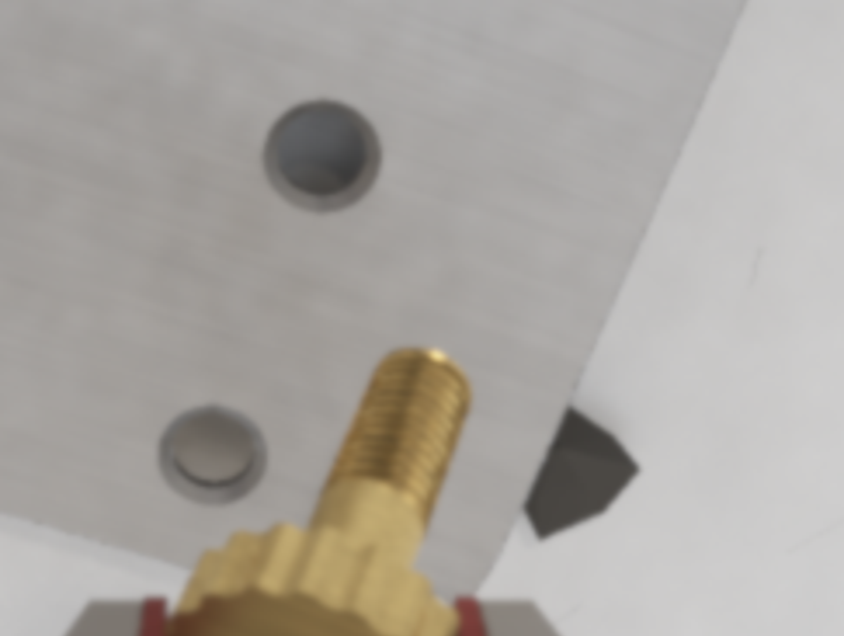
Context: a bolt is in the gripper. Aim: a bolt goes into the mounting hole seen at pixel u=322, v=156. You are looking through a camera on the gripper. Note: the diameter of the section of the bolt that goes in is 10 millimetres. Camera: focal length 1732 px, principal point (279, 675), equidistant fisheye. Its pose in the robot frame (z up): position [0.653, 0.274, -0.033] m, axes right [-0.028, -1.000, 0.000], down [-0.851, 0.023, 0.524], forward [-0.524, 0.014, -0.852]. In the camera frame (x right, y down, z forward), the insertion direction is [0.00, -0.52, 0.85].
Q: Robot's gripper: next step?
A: Tilt the bolt's rear end 20.0° right and 14.4° toward the camera, pivoting on its tip. Shift the bolt 6.7 mm left and 12.4 mm toward the camera. Then guide it straight in.

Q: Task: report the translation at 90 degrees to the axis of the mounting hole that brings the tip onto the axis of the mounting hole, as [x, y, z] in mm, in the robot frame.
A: [11.4, 8.3, 0.0]

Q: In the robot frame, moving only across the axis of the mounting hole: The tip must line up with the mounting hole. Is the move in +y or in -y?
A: +y

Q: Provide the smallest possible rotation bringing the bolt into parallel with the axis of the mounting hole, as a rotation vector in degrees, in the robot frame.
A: [18, 16, 0]

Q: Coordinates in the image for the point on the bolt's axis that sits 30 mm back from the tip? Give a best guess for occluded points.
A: (335, 607)

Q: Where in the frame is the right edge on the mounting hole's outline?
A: (366, 150)

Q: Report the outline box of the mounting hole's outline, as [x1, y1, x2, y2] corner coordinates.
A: [277, 113, 367, 199]

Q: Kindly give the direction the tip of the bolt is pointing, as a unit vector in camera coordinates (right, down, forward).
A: [0.30, -0.72, 0.63]

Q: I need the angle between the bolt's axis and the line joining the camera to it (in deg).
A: 40.7°

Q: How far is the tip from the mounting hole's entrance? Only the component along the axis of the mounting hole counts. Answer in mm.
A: Hard to tell from nearly end-on: probably 28 to 49 mm. A side view would settle it.

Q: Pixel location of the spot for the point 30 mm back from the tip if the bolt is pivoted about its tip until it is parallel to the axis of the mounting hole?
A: (451, 529)

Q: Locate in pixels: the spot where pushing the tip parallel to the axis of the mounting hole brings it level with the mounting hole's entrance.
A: (395, 249)

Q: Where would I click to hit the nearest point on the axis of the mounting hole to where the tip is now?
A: (333, 273)
